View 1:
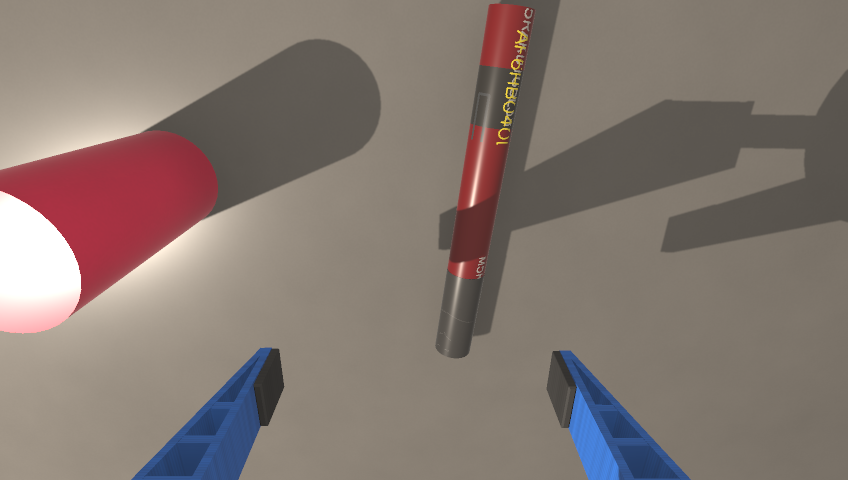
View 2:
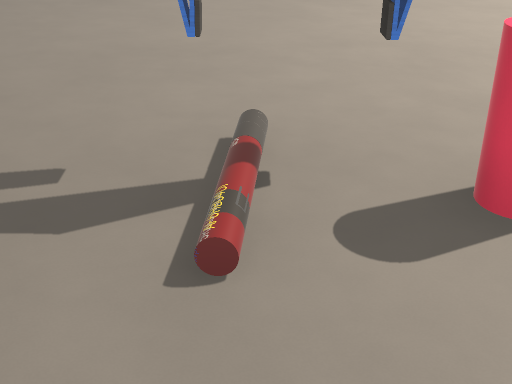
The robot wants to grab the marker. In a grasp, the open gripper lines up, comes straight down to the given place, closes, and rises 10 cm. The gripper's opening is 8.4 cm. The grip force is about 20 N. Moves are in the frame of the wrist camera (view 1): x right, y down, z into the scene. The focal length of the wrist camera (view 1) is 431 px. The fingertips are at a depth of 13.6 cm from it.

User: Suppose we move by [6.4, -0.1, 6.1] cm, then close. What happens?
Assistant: A finger hits the marker on the way in.
